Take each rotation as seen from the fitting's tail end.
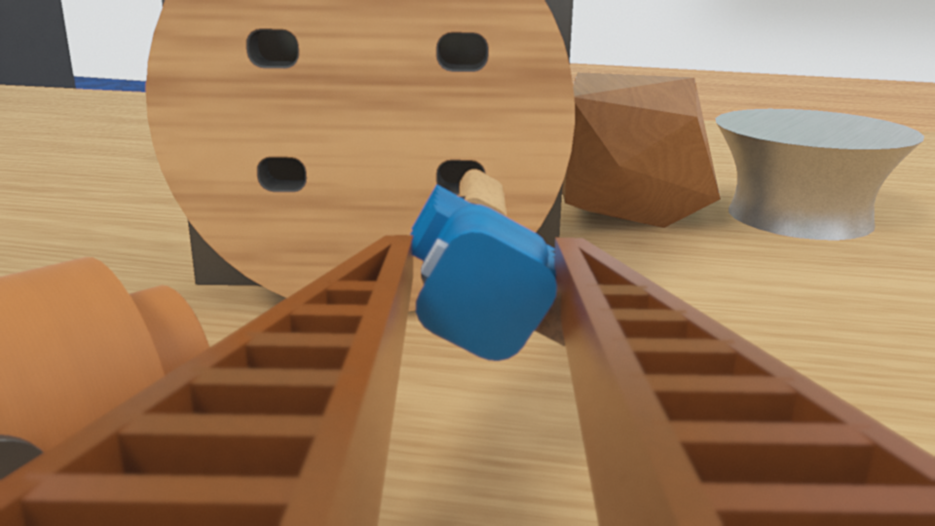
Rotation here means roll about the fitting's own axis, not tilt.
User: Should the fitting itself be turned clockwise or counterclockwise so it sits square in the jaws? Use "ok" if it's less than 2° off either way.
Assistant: Counterclockwise
